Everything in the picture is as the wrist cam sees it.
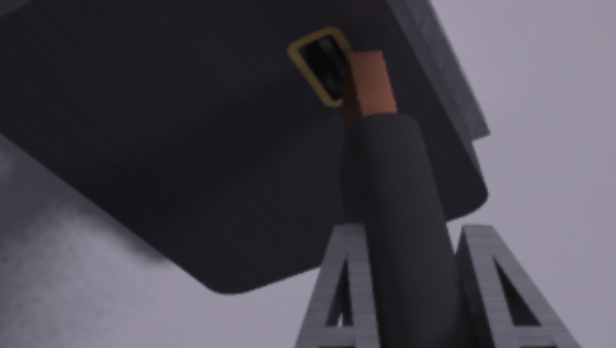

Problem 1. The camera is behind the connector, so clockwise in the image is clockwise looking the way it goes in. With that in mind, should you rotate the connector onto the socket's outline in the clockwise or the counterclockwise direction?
Rotate it in the counterclockwise direction.
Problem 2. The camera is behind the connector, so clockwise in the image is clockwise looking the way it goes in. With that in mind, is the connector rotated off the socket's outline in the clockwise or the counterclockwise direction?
It's rotated off in the clockwise direction.
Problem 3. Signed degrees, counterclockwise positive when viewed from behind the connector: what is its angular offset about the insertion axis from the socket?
-27
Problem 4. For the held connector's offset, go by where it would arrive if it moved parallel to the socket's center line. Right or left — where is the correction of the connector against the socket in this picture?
Left
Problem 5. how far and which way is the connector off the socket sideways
3.2 mm right
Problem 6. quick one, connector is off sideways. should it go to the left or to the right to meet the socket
to the left
